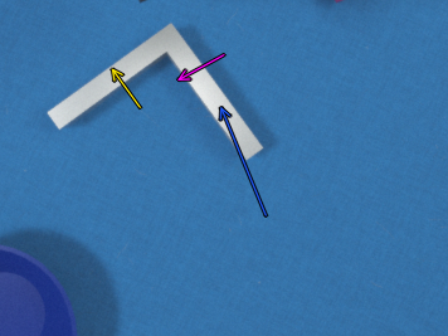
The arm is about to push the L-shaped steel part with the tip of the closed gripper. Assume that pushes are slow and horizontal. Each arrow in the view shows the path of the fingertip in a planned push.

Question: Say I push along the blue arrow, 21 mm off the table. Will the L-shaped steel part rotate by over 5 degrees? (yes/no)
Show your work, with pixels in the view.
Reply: The push goes from (266, 215) to (221, 108).
In the view, it goes mostly up.
The center of mass is at (162, 87).
The push's line passes right of the center of mass.
Pushing up, right of the center of mass, turns it counterclockwise.
Answer: yes
